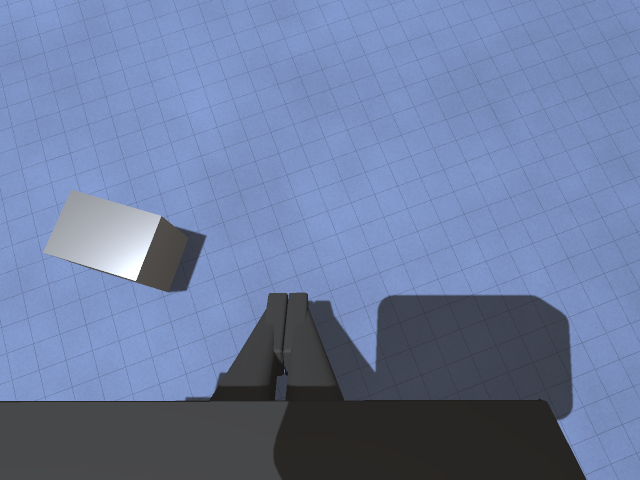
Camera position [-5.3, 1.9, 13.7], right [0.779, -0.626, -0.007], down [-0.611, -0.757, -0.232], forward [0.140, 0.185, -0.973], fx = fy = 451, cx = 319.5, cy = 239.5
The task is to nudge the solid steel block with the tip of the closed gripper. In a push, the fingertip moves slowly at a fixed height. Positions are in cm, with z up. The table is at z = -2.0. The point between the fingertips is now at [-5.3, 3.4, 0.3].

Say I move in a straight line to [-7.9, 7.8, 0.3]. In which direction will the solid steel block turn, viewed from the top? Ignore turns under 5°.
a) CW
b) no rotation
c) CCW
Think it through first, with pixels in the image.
The push goes from [288, 304] to [133, 246].
In the image, it goes mostly left.
The center of mass is at [123, 244]. Projected to the push's height, it's at [110, 237].
The push's line passes through the center of mass.
Pushing left, through the center of mass, slides it with almost no turn.
Answer: b
